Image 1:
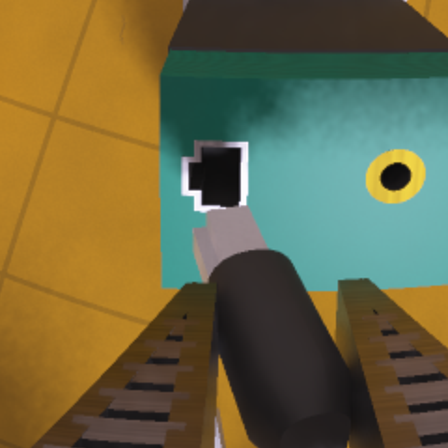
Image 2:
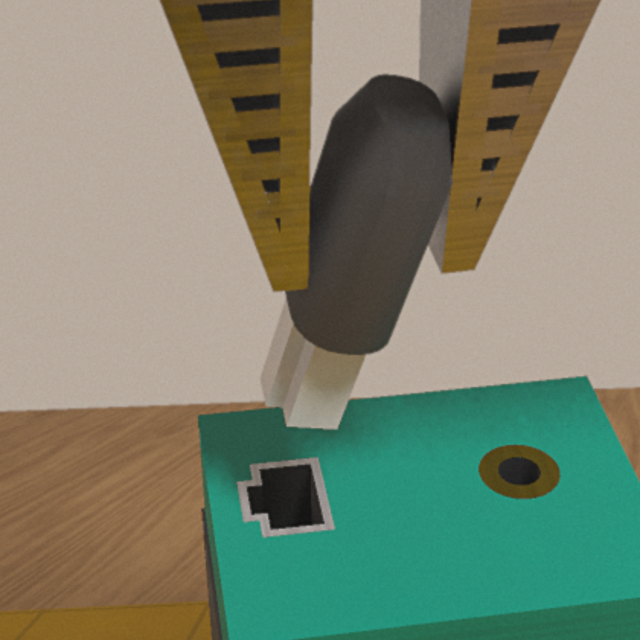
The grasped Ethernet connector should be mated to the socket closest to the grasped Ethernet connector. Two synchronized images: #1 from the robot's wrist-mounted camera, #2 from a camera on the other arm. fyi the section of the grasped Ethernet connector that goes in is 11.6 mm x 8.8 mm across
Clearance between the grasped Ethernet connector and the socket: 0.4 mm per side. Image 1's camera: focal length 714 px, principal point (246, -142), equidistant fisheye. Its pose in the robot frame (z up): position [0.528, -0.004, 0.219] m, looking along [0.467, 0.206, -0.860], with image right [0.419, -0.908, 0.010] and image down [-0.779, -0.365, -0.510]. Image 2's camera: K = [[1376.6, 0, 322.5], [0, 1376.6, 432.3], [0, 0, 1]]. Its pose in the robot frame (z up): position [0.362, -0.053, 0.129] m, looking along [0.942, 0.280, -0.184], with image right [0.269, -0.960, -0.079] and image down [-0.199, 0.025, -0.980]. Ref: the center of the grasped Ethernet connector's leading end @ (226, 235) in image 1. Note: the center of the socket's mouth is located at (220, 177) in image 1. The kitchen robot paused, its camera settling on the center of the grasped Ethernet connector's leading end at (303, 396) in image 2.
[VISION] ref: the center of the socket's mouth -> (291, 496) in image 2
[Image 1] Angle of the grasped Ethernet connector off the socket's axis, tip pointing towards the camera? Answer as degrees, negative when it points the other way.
6
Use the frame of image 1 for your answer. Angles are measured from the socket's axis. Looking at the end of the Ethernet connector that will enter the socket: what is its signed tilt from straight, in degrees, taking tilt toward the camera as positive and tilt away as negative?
6°
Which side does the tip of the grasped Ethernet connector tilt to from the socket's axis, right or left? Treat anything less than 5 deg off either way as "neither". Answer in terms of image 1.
left
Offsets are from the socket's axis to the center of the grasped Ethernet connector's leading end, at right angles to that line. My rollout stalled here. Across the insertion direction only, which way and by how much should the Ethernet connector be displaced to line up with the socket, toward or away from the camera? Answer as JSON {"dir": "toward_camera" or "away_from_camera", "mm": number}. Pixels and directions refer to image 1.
{"dir": "toward_camera", "mm": 1.8}
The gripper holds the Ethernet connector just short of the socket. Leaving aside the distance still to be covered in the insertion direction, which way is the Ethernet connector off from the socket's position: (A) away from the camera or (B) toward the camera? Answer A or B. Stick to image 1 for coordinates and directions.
A
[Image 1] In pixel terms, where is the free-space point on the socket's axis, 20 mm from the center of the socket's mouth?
(216, 229)
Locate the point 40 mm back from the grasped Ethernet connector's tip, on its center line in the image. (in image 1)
(304, 419)
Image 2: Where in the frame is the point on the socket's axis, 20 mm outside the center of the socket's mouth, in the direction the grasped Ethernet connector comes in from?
(288, 381)
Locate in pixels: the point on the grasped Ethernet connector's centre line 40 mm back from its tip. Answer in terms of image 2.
(397, 135)
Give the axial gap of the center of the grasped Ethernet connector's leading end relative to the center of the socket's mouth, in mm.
18.8 mm
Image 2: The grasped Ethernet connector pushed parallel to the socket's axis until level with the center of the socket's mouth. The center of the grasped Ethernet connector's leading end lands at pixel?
(305, 504)
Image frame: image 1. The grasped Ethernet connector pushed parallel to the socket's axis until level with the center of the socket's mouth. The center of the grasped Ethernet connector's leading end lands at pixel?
(229, 186)
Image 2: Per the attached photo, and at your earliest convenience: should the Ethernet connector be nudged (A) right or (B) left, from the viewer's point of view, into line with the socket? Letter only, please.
B
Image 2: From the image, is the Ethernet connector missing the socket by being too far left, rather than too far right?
No
